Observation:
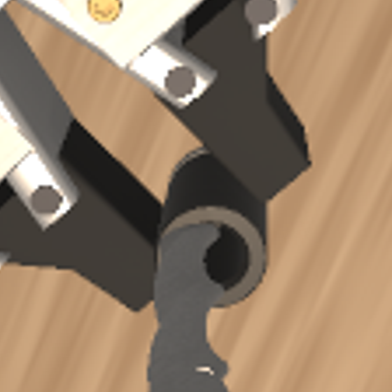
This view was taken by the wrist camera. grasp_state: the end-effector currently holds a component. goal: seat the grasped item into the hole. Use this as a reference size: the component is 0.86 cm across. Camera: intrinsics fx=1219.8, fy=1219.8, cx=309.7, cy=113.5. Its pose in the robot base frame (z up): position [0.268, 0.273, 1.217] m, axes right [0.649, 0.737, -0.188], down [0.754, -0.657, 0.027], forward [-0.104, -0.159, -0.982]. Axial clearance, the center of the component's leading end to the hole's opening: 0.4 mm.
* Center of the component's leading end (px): (189, 238)
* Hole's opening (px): (211, 257)
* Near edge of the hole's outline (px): (214, 228)
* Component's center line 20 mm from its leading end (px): (188, 292)
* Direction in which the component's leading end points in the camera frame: [-0.10, -0.23, 0.97]
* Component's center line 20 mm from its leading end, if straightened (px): (180, 299)
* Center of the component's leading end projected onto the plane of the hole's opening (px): (189, 237)
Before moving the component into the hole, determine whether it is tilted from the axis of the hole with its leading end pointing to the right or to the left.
Left
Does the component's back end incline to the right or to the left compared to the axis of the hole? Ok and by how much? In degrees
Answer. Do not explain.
2.7 deg right
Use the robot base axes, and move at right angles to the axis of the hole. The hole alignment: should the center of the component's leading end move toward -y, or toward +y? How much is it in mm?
0.1 mm +y
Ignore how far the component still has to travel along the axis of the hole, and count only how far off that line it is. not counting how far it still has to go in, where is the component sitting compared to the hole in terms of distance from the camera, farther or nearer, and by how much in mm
nearer, 2.7 mm
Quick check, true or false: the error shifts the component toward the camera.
True
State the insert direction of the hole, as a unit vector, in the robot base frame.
[-0.34, 0.00, -0.94]
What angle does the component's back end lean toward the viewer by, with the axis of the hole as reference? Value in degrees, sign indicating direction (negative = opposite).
3.1
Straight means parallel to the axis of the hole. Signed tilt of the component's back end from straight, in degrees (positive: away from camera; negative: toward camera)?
-3.1°
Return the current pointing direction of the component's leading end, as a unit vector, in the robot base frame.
[-0.34, -0.07, -0.94]
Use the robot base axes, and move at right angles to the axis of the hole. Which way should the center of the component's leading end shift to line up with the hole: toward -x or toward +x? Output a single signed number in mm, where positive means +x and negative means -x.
4.1
